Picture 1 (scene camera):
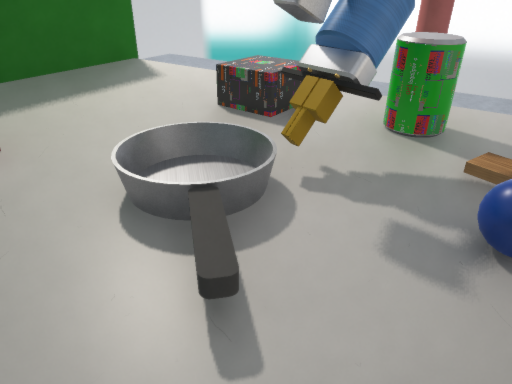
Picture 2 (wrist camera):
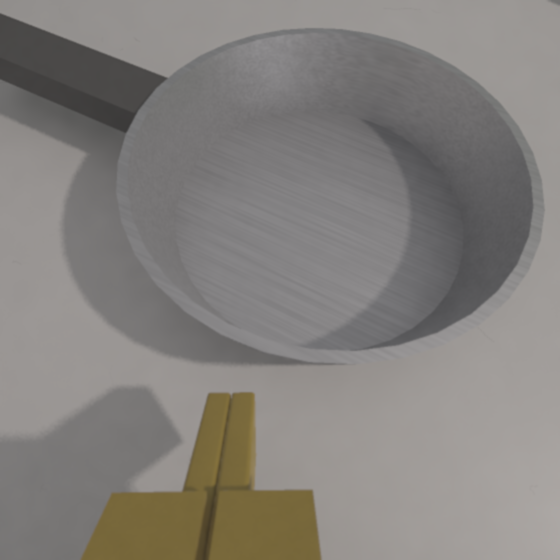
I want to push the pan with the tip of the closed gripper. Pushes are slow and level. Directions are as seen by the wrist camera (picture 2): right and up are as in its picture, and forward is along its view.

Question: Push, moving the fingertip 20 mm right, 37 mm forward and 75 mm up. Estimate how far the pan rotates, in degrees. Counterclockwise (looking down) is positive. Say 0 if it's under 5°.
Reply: 0

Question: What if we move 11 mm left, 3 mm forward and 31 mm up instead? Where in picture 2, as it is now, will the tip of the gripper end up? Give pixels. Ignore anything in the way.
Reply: (192, 302)

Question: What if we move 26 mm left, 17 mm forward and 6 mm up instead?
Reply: (152, 383)
